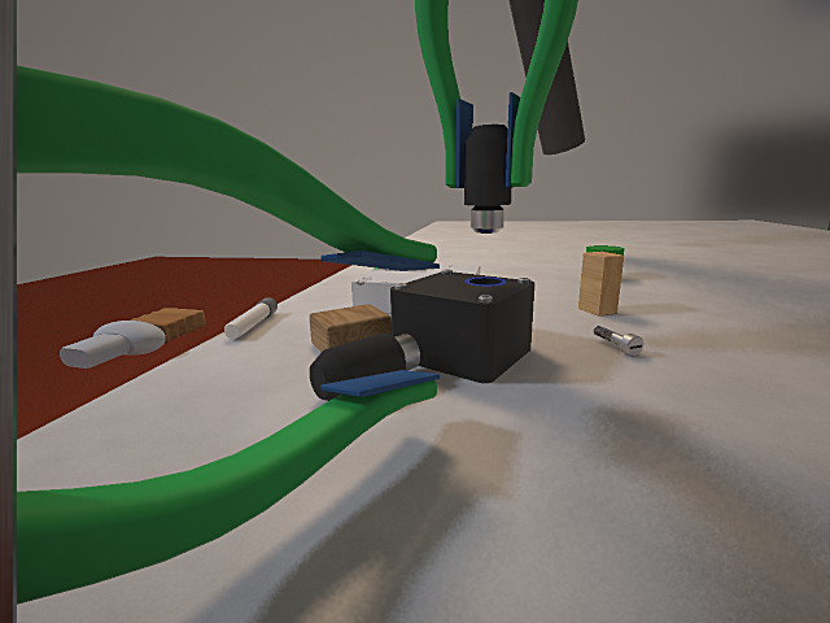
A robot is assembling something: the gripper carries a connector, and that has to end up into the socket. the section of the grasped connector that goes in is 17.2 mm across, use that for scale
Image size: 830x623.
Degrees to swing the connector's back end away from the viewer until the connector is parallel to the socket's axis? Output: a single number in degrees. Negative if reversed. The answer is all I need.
0.0

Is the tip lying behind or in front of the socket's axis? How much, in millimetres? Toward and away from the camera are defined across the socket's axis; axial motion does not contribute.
Hard to tell from this view: somewhere between 2 mm in front and 12 mm behind. A closer look or another angle would help.

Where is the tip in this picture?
(486, 232)

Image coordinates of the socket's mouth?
(485, 281)

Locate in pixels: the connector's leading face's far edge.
(486, 231)

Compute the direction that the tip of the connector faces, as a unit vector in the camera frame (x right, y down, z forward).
[0.02, 0.96, 0.28]

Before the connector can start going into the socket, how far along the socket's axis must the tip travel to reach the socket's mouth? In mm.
26 mm
